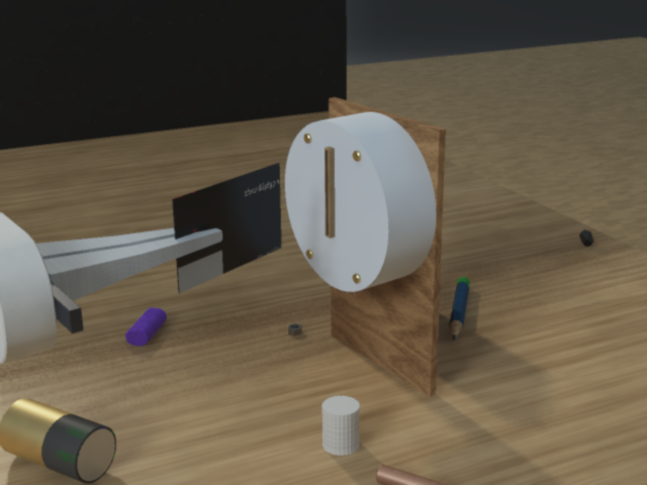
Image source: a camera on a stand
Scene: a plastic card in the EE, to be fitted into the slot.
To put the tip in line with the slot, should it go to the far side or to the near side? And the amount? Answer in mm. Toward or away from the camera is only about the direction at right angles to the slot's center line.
Far side, 0.1 mm

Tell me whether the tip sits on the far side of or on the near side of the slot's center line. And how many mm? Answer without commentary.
Near side, 0.1 mm

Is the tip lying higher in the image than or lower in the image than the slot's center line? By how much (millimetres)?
Lower, 0.7 mm

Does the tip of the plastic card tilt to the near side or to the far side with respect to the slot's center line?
Far side

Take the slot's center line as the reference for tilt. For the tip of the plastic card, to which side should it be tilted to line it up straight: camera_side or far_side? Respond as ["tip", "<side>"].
["tip", "camera_side"]
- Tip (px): [280, 205]
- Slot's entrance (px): [326, 193]
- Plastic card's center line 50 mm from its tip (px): [222, 228]
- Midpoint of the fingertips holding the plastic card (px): [216, 231]
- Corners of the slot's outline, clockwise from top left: [325, 150], [327, 150], [328, 236], [326, 234]
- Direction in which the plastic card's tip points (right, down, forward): [0.62, -0.29, 0.73]
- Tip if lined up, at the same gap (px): [280, 204]
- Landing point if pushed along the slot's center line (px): [327, 194]
